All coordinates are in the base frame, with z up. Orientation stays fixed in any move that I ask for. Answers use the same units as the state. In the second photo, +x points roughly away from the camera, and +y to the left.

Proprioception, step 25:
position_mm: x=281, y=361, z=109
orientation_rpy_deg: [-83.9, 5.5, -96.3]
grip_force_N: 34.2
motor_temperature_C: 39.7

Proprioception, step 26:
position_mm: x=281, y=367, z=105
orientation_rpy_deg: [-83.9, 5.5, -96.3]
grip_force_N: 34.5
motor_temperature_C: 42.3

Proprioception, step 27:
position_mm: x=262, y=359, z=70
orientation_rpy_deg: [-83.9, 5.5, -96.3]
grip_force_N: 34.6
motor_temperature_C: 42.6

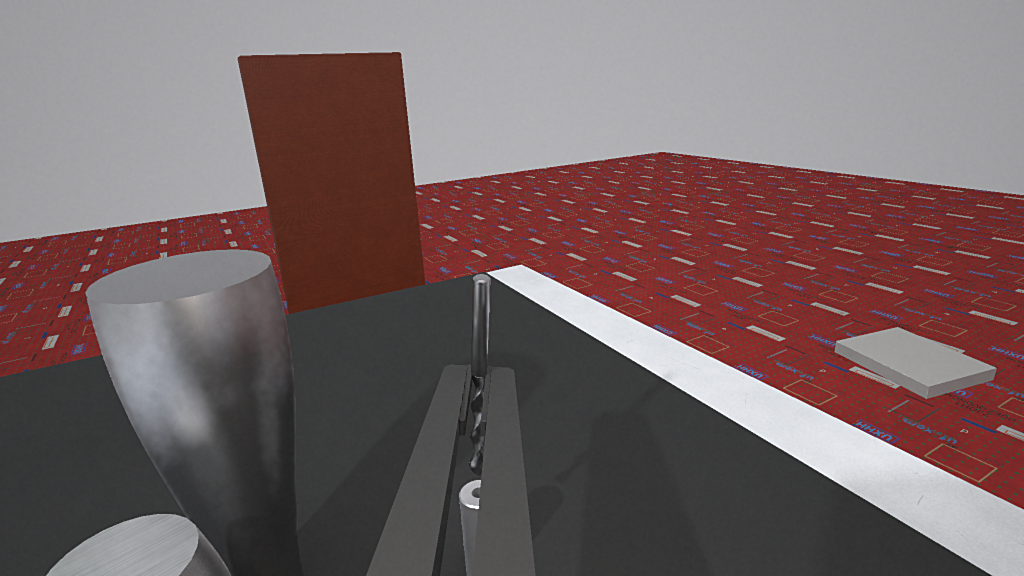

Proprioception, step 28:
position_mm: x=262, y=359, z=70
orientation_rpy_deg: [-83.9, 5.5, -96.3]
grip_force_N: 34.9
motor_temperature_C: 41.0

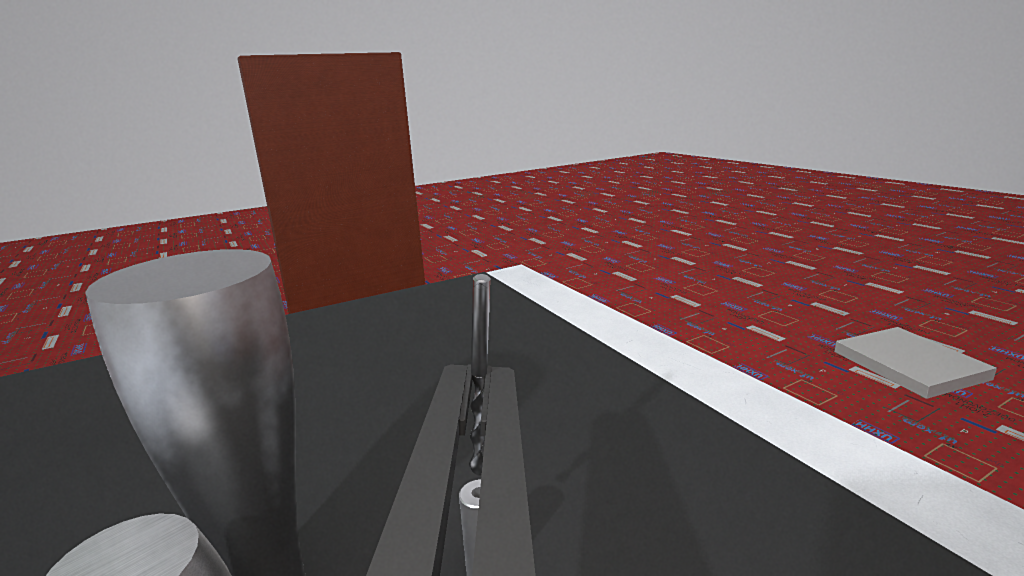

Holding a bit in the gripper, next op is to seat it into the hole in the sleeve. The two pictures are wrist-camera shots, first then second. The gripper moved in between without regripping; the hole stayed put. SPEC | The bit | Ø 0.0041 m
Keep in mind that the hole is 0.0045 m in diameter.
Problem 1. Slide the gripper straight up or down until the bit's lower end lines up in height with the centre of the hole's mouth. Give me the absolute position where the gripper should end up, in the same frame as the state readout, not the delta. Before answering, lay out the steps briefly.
Now at x=262, y=359, z=70
Move by x=0, y=0, z=-7
x: 262 + 0 = 262
y: 359 + 0 = 359
z: 70 - 7 = 63
Answer: x=262, y=359, z=63

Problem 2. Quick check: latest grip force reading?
34.9 N

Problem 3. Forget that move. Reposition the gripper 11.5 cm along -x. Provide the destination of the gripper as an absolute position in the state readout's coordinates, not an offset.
x=147, y=359, z=70
